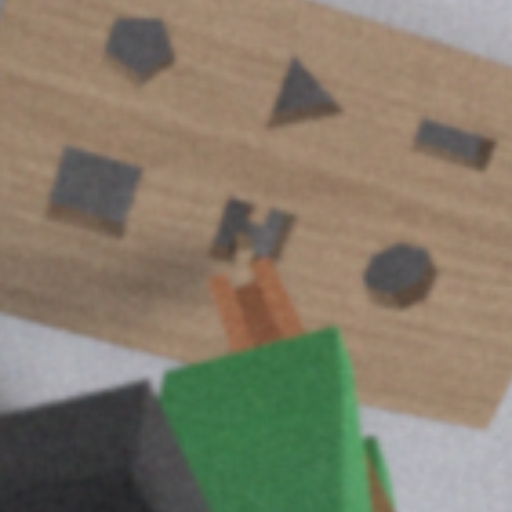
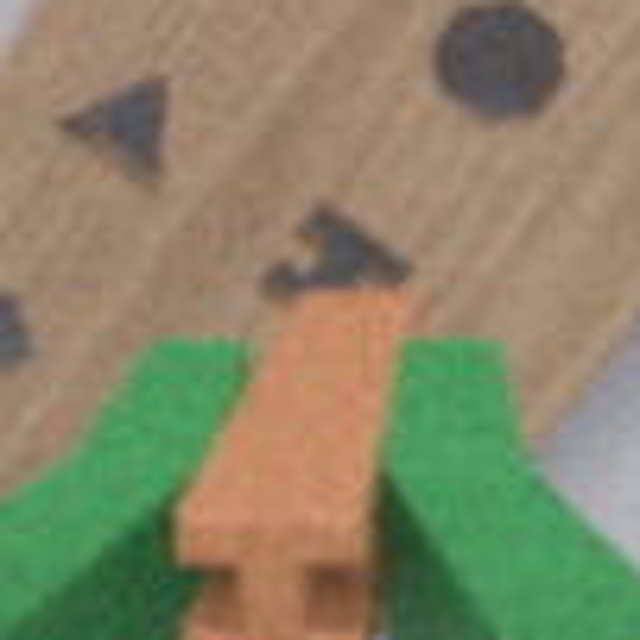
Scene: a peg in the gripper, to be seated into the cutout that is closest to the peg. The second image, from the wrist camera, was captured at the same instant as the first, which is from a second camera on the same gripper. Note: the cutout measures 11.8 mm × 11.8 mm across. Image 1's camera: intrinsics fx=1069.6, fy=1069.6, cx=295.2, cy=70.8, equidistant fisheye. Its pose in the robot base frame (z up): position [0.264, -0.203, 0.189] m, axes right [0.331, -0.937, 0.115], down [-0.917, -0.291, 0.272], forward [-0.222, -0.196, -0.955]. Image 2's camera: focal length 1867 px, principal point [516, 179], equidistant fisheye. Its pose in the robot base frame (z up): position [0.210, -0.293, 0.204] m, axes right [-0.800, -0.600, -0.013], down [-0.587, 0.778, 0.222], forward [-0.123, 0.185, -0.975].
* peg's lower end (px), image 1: [247, 293]
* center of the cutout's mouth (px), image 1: [250, 237]
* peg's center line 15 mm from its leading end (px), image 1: [266, 338]
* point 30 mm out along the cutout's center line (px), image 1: [266, 323]
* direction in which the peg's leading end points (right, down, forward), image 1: [-0.22, -0.26, 0.94]
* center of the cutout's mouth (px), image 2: [333, 282]
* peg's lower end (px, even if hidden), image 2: [362, 344]
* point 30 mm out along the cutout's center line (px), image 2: [296, 377]
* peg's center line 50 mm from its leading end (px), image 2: [310, 490]
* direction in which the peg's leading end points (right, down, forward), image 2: [-0.01, -0.12, 0.99]
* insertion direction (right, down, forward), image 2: [0.01, -0.22, 0.97]
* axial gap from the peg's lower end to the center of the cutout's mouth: 1.2 cm
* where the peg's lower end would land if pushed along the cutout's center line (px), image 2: [372, 308]
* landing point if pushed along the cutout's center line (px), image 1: [242, 261]
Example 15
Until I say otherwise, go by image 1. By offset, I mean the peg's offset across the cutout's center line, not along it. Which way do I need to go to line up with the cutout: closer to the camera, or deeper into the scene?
Closer to the camera.
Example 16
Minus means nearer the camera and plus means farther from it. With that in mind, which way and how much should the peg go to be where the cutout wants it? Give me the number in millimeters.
-4 mm
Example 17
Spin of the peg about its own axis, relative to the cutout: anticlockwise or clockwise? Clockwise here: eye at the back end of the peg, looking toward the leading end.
anticlockwise
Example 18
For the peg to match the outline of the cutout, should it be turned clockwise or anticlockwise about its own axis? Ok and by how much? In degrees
clockwise, 37 degrees
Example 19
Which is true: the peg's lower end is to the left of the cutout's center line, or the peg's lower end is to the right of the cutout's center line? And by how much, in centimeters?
left, 0.2 cm
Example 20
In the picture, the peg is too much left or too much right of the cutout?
Too much left
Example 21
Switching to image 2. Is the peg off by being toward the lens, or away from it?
Away from the lens, 1 mm.
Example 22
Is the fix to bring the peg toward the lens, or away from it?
Toward the lens, 1 mm.
